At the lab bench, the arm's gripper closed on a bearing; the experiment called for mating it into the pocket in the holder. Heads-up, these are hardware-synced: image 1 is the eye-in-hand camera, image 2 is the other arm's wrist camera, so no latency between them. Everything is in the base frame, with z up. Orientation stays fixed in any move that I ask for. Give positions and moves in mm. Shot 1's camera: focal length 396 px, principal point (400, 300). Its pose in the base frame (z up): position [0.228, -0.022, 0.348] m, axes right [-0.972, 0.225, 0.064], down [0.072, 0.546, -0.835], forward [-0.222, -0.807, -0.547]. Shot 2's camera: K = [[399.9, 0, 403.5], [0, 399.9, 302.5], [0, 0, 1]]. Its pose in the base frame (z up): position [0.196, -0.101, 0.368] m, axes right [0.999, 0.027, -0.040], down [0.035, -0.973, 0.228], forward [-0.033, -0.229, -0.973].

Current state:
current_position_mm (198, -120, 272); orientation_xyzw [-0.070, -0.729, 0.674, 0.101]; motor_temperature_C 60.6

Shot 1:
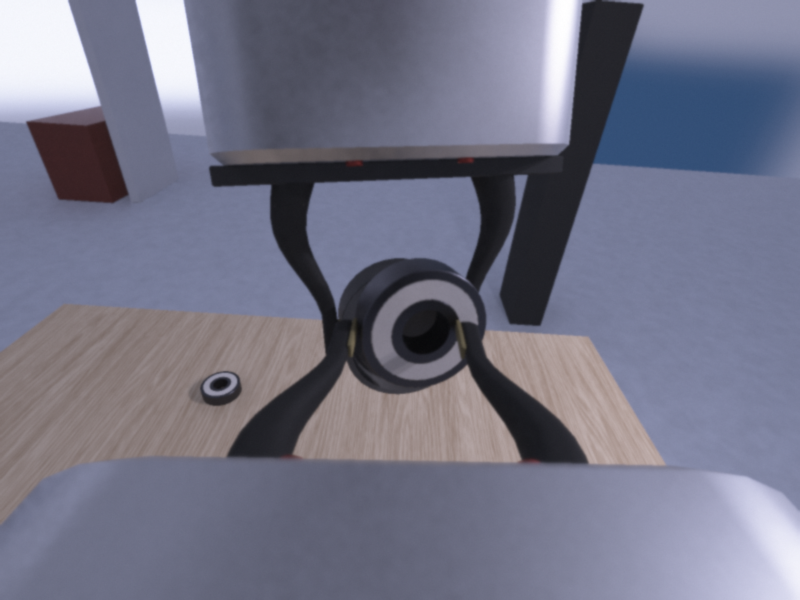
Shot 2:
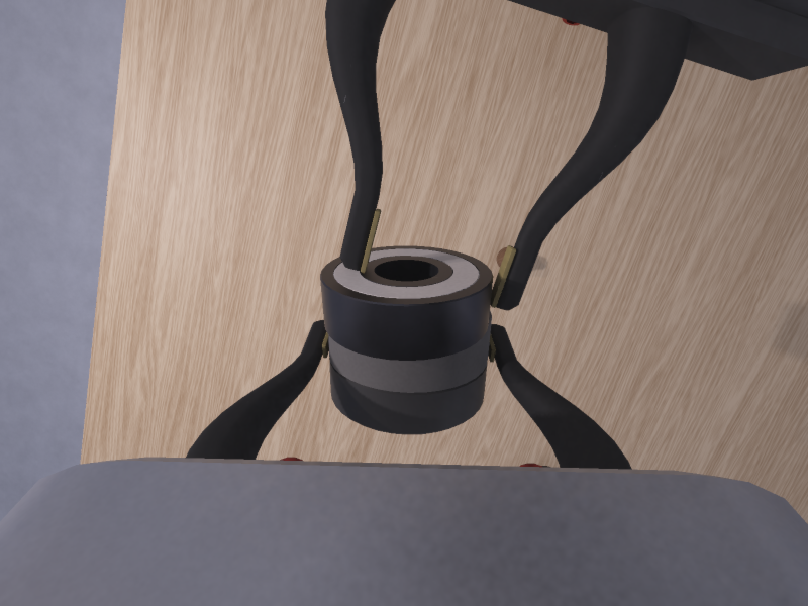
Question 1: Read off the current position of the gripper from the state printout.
(198, -120, 272)
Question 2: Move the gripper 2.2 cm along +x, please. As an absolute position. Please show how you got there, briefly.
Now at (198, -120, 272)
Move by (22, 0, 0)
x: 198 + 22 = 220
y: -120 + 0 = -120
z: 272 + 0 = 272
So: (220, -120, 272)
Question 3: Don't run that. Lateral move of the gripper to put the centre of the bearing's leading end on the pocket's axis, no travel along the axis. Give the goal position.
(199, -119, 259)
